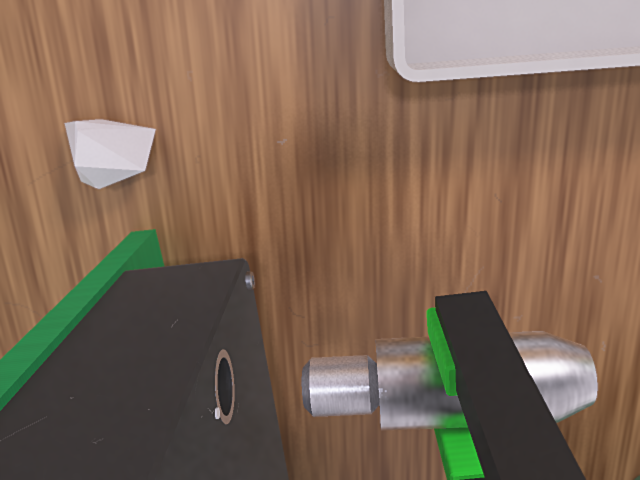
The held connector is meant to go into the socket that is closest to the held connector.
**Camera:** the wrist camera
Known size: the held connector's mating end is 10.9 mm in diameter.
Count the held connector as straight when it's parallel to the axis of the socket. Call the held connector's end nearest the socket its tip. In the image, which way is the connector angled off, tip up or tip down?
Tip up

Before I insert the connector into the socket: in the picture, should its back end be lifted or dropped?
Lifted

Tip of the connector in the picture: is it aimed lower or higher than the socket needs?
higher

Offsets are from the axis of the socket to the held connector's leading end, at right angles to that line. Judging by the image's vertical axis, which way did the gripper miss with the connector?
Down

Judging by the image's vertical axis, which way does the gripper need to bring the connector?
Up

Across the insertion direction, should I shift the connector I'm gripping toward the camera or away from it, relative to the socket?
I should shift it away from the camera.

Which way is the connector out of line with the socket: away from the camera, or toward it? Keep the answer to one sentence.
It is out of line toward the camera.
